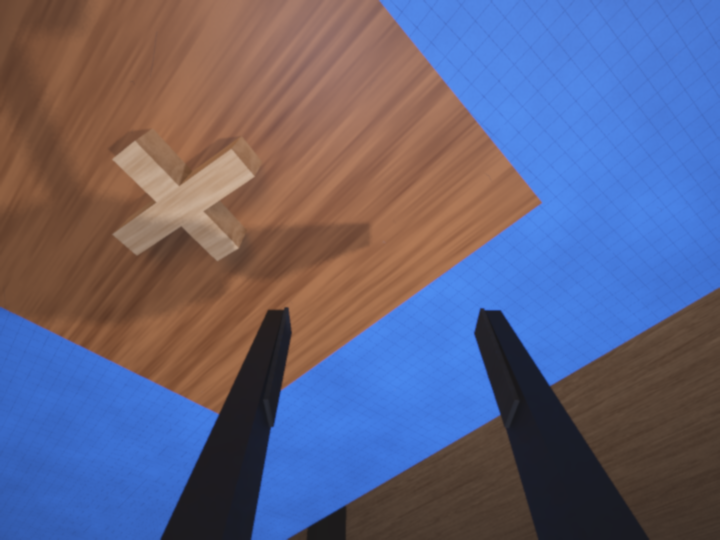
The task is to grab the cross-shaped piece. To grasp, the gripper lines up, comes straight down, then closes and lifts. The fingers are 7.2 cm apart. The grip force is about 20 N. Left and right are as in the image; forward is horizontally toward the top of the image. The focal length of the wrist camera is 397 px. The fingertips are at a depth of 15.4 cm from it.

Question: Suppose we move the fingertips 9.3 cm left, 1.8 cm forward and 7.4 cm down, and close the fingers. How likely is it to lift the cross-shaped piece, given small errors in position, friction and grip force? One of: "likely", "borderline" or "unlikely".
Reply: likely

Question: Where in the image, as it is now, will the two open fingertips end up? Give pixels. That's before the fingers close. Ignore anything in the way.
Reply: [126, 194] and [266, 194]

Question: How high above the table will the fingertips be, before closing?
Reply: 0.7 cm
